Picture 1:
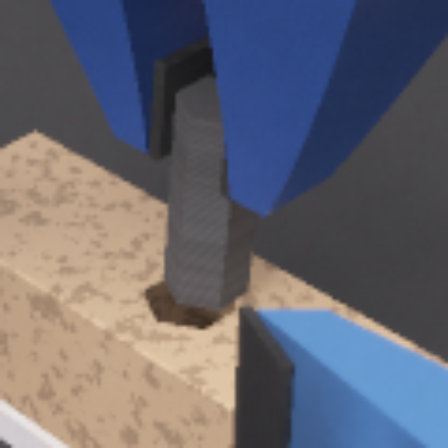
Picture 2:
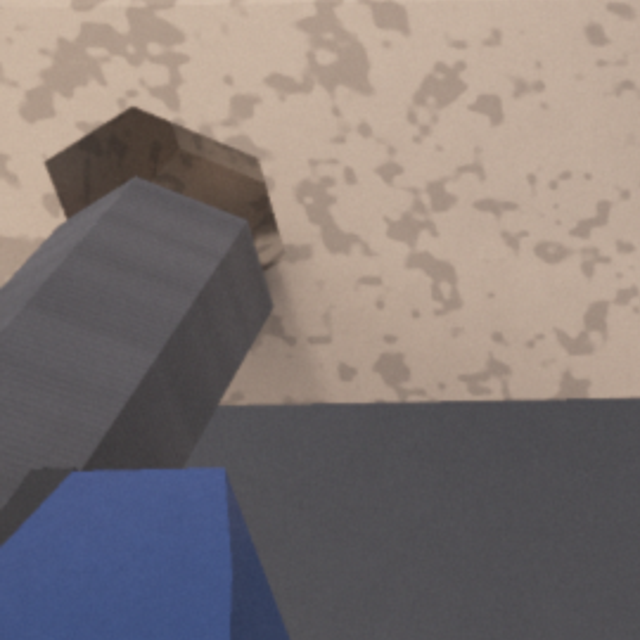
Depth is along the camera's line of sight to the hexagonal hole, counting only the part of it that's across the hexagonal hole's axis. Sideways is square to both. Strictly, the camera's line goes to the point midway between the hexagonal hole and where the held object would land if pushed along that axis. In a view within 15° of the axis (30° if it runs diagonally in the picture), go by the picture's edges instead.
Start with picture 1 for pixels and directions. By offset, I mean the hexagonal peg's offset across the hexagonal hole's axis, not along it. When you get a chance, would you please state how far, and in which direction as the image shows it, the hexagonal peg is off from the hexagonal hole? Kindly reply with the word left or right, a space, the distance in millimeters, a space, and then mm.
right 2.4 mm

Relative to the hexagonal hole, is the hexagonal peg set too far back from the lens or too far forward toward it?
Too far back from the lens, 2.6 mm.

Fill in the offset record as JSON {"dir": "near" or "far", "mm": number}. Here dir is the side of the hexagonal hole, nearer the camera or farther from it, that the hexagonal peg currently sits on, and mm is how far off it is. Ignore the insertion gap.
{"dir": "far", "mm": 2.6}
